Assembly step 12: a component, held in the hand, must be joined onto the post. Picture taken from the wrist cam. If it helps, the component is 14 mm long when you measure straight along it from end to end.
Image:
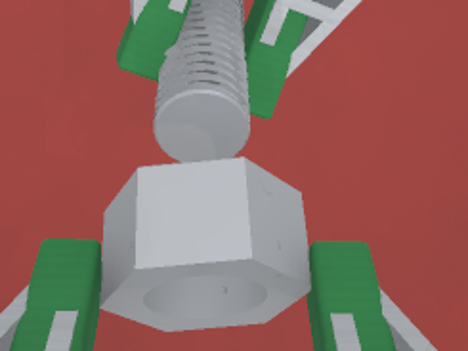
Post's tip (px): (201, 130)
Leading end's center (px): (202, 200)
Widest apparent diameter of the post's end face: 91 px
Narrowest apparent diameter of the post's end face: 72 px
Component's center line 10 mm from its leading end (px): (204, 270)
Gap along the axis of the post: 9.9 mm
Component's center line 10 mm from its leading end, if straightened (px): (201, 255)
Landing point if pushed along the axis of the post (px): (203, 153)
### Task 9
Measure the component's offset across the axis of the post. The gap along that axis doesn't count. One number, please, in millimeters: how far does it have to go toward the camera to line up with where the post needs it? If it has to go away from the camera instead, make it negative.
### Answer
+4.7 mm
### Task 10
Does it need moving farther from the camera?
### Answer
No.
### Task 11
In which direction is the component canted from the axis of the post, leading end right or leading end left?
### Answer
Left
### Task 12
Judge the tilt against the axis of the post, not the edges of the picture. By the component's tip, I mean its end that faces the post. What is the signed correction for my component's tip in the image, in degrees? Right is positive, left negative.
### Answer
3°
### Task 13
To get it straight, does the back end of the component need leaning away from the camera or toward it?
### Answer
Toward the camera
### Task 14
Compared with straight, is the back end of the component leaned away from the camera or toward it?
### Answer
Away from the camera
